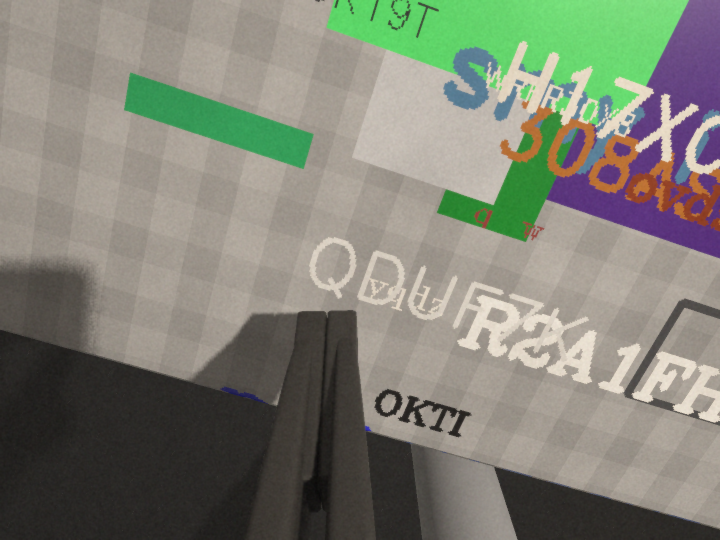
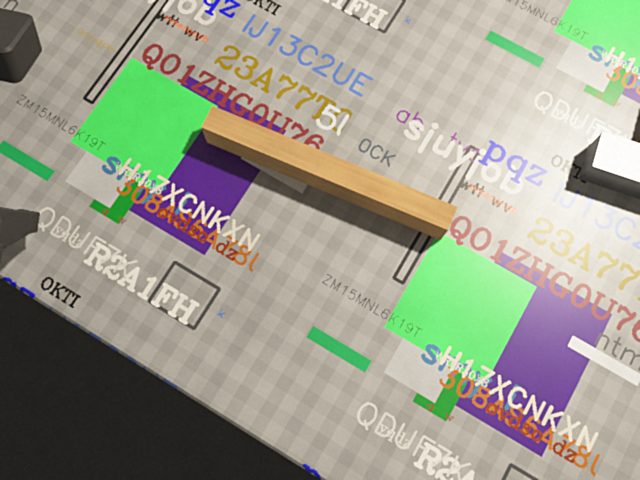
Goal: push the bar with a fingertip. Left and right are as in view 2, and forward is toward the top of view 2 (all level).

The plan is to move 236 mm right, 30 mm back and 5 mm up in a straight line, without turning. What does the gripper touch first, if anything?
Nothing
